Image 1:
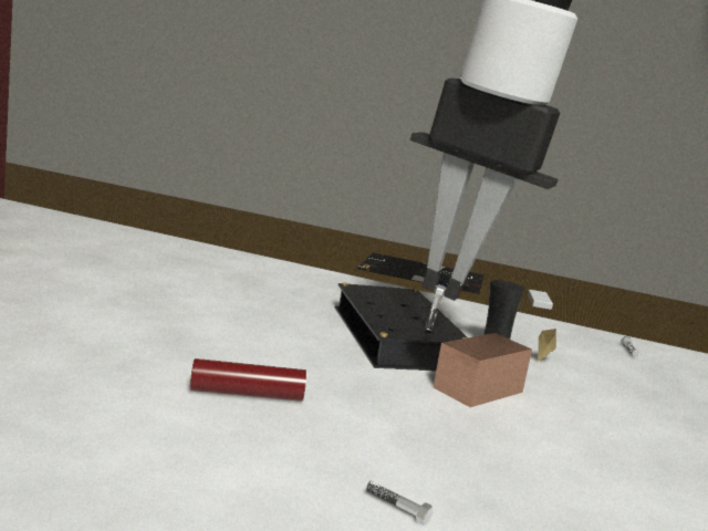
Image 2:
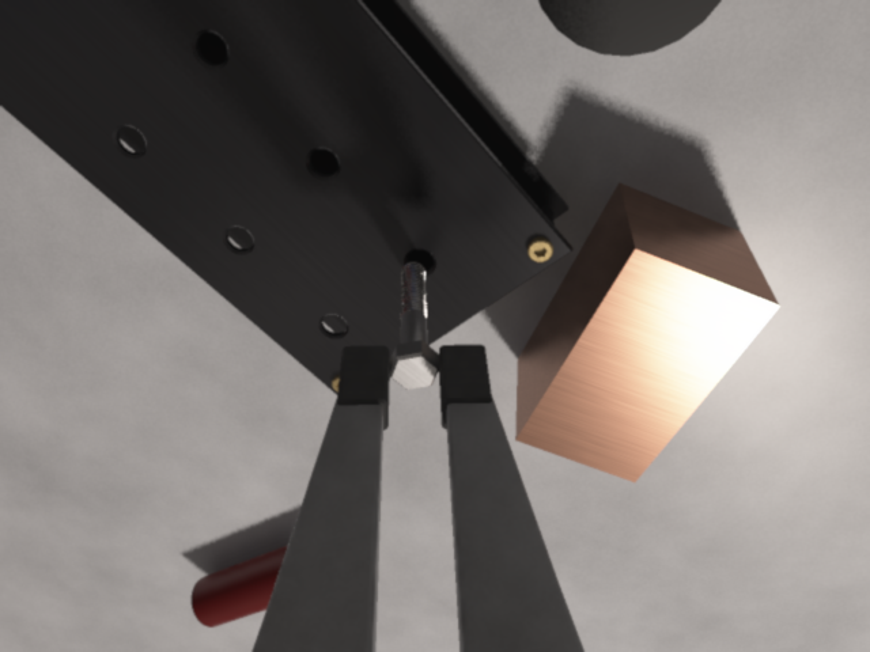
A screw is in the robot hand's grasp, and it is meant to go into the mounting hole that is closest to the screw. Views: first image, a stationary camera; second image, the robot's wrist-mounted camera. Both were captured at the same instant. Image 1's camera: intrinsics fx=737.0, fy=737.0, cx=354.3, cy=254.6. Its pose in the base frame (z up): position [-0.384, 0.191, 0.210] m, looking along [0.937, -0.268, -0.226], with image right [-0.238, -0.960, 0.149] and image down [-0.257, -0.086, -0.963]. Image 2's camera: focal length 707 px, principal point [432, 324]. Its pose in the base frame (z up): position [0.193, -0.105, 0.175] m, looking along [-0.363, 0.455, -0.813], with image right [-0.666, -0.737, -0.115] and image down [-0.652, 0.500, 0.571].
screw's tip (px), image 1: [428, 328]
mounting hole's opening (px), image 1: [429, 332]
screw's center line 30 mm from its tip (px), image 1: [439, 295]
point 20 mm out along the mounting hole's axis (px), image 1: [434, 308]
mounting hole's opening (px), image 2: [420, 262]
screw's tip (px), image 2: [413, 271]
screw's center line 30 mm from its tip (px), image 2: [414, 351]
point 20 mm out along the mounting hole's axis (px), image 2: [408, 307]
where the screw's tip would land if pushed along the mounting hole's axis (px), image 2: [414, 265]
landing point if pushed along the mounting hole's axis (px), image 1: [427, 331]
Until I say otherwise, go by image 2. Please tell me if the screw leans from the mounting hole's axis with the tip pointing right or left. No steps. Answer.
left
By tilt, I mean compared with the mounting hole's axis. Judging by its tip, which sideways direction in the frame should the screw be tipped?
Right
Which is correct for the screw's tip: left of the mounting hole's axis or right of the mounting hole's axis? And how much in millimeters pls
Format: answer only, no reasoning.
left, 1.1 mm
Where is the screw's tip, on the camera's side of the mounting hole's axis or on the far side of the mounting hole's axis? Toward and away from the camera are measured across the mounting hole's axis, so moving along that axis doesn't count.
far side
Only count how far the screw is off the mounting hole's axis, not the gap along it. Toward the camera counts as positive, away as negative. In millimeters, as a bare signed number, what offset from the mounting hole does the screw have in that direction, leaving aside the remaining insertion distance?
-1.3
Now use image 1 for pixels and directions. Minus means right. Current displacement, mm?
1.6 mm
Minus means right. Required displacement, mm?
-1.6 mm
